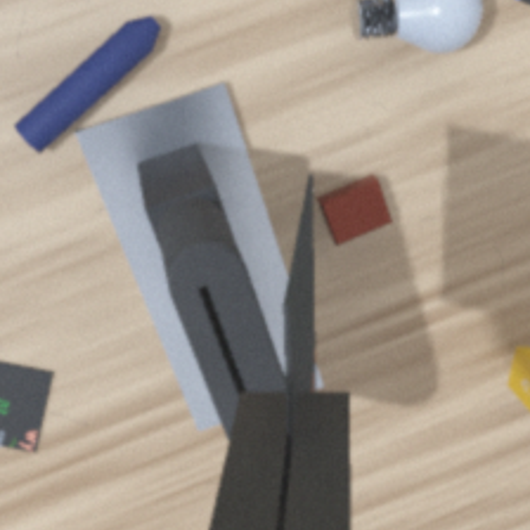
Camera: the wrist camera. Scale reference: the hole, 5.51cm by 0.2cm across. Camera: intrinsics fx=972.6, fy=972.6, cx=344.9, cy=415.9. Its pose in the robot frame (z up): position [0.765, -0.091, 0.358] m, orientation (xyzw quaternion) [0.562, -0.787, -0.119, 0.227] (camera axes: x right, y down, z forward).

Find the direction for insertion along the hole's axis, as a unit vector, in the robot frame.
[0.00, 0.00, -1.00]
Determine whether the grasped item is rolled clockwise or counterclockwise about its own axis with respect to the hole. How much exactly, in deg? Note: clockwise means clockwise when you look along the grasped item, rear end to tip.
clockwise, 16 degrees
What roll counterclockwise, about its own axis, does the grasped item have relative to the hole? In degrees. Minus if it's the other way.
-16
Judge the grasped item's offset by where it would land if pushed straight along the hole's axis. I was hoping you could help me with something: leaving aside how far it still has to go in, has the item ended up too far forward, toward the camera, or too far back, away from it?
forward
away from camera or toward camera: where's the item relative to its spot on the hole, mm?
toward camera, 17 mm
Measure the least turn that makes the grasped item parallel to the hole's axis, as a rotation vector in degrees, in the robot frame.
[12, -5, 0]
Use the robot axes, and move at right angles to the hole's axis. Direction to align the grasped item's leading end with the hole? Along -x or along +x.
-x
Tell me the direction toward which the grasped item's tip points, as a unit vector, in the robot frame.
[-0.08, -0.22, -0.97]
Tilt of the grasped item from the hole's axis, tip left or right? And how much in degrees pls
right, 12 degrees
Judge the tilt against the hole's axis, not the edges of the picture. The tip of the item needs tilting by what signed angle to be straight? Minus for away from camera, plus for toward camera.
+6°
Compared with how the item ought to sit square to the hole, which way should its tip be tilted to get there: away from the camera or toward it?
Toward it
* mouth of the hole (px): (241, 391)
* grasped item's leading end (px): (312, 292)
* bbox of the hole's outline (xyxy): [199, 287, 280, 483]
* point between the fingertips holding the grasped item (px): (296, 434)
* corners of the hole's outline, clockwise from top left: (199, 290), (207, 287), (280, 481), (272, 483)
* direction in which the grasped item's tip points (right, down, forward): [0.01, -0.43, 0.90]
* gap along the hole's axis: 0.002 m
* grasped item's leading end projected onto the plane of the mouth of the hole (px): (311, 290)
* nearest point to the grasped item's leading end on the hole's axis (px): (242, 394)
